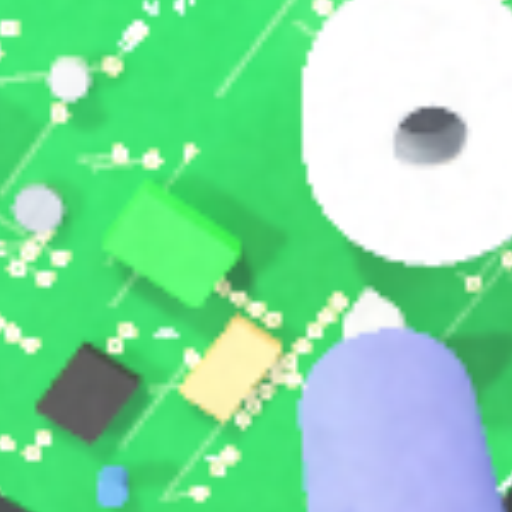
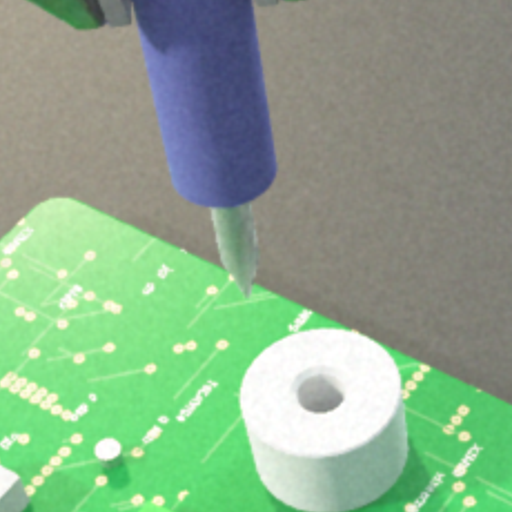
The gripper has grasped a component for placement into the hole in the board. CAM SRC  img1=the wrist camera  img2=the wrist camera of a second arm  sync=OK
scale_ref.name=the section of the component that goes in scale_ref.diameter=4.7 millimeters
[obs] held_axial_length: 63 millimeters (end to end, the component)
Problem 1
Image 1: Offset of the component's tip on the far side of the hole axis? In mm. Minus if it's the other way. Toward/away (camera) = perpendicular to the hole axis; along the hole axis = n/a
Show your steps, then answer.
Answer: Image 1: leading end at (368, 293), hole at (433, 148)
Image 2: leading end at (247, 296), hole at (320, 390)
Let g be the gap along the axis, d the offset away from image 1's camera, and s the offset to the right in image 1
s ≈ -6.9 mm
In image 1 it looks 10.0 mm out along the axis: 0.35 g + 0.94 d + 0.05 s = 10.0
In image 2 it looks 13.1 mm out along the axis: 0.62 g - 0.79 d + 0.03 s = 13.1
Solving: g = 24.1 mm, d = 2.0 mm
So: +2.0
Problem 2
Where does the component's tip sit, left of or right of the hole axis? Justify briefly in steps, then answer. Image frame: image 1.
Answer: Leading end at (368, 293), hole at (433, 148)
Gap along the axis ≈ 24.1 mm
Pushed straight in, it lands at (357, 180)
Its miss has a component of 79.4 px left
Scale that way ≈ 11.49 px/mm
Offset = 79.4 / 11.49 = 6.9 mm
So: left
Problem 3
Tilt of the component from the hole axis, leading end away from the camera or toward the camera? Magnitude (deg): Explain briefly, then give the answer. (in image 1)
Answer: If it were straight, the component would be seen about 24° from end-on
It's seen about 22° from end-on
Its rear end leans 24 - 22 = 2° toward the camera, so its leading end points away from the camera
So: away, 2 deg
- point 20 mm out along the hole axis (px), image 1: (450, 237)
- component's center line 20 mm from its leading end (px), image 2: (225, 177)
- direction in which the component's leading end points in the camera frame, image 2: [-0.01, 0.58, 0.81]
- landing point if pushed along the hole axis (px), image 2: (274, 411)
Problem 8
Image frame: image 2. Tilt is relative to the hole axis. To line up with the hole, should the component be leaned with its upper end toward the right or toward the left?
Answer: Its upper end should be leaned toward the left.
